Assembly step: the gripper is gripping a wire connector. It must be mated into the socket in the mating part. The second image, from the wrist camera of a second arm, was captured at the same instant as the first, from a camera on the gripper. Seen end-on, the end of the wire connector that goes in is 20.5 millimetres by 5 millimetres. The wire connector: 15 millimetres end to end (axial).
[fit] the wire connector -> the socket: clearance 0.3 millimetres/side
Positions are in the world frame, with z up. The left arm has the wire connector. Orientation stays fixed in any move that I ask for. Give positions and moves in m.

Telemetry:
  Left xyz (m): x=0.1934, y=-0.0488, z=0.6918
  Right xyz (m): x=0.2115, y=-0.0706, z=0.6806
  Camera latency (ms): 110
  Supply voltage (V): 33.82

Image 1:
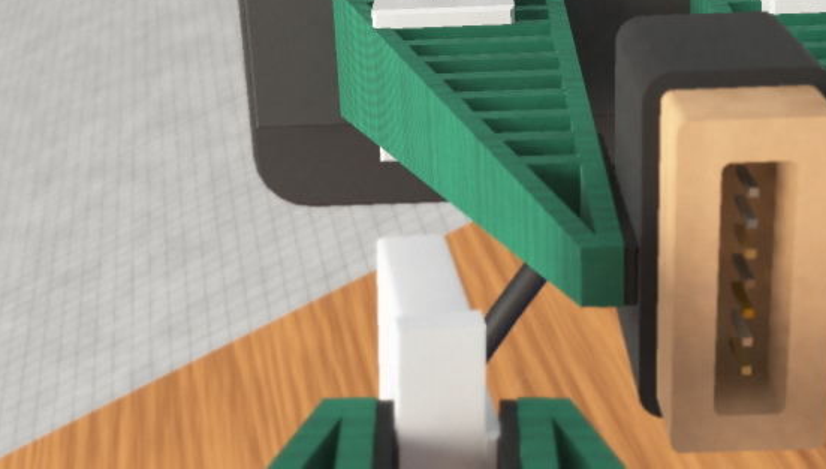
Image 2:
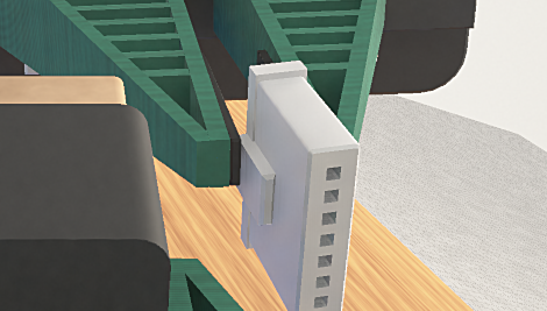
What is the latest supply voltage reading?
33.82 V
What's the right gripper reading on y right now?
-0.0706 m
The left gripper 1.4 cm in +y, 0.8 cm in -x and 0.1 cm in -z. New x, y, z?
x=0.1854, y=-0.0348, z=0.6908
